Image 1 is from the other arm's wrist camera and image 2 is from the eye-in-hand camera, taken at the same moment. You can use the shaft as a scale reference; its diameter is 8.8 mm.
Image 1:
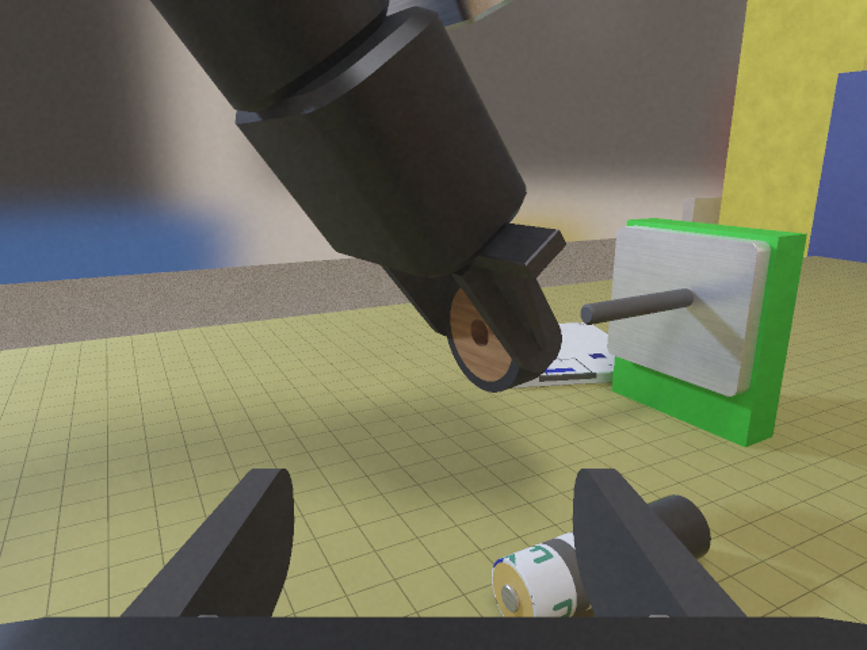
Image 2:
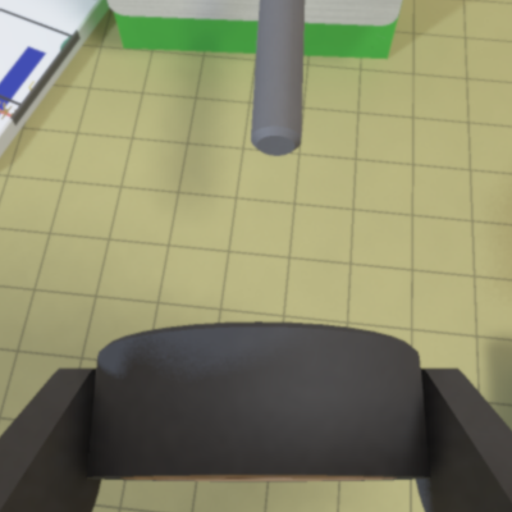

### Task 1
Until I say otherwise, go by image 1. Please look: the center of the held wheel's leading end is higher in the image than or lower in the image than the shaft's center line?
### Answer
Higher

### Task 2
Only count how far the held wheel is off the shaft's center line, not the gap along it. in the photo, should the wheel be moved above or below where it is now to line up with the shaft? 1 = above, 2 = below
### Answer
2

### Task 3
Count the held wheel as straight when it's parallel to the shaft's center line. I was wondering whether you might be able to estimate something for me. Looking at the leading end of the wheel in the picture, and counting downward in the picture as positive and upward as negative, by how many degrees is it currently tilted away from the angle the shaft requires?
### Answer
-5°

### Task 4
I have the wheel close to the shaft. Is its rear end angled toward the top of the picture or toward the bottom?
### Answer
Bottom

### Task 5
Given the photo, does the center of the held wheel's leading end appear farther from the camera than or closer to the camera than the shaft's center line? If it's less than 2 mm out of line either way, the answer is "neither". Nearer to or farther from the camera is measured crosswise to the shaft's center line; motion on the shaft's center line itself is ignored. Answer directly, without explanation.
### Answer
neither

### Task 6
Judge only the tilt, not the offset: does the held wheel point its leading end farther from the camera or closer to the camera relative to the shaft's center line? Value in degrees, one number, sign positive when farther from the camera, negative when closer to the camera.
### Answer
1
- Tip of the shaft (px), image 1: (585, 314)
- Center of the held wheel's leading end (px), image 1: (513, 322)
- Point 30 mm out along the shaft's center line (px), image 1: (529, 324)
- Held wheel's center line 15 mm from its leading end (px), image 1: (482, 332)
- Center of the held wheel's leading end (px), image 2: (258, 356)
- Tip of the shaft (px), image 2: (275, 146)
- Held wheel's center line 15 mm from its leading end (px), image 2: (258, 466)
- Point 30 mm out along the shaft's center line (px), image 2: (268, 313)
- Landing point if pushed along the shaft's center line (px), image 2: (269, 141)
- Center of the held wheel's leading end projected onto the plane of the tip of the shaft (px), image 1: (584, 311)

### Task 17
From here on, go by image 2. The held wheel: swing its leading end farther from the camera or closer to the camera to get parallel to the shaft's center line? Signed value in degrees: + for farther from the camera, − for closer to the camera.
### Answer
5

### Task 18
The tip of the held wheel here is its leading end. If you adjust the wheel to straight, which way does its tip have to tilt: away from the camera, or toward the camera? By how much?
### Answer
Away from the camera, 5 degrees
